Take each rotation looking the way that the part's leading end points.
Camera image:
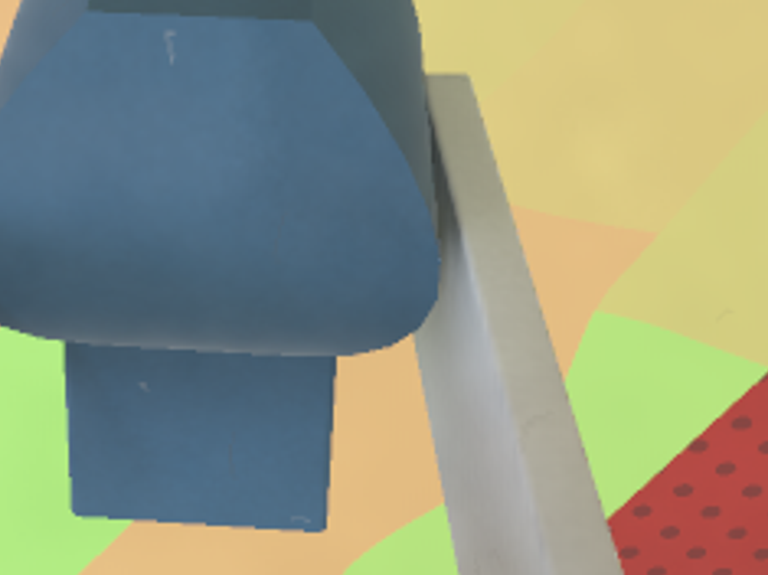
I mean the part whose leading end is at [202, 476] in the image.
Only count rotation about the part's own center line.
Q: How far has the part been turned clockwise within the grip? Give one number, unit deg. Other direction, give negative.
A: 5

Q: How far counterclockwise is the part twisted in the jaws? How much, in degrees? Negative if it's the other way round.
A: -5

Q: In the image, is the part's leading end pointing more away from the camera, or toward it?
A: away
